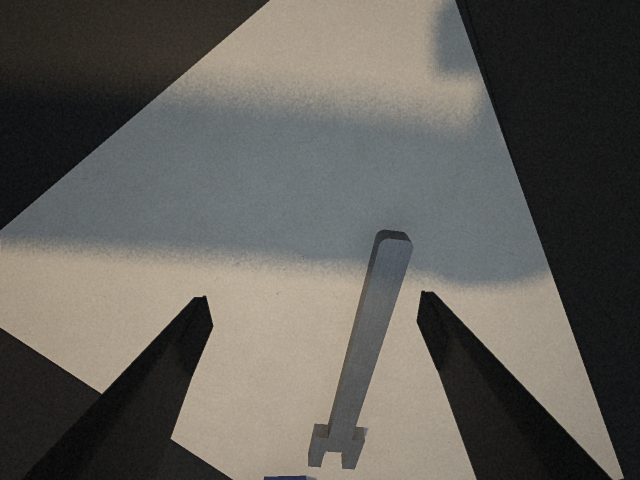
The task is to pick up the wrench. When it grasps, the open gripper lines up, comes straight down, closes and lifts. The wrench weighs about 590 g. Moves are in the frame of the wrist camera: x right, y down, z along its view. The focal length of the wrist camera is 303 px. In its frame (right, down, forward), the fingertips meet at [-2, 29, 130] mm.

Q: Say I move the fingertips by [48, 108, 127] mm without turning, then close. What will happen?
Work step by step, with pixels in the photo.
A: Open fingertips: [320, 403] and [426, 400]
Their height above the table: 8 mm
Way in: clear.
The fingers overlap it by 5 mm from their tips.
Width at the pads: 21 mm
Once gripped, the pads press on it head-on.
Weight: about 590 g
Center of mass: [353, 384], 21 mm horizontally from the middle of where it's gripped
The pads can hold that.
Answer: It's held firmly, and lifts cleanly.

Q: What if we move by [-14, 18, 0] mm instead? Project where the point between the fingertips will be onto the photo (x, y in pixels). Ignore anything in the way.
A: [282, 349]

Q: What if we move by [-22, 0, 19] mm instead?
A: [270, 299]

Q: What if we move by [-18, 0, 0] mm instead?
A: [271, 308]
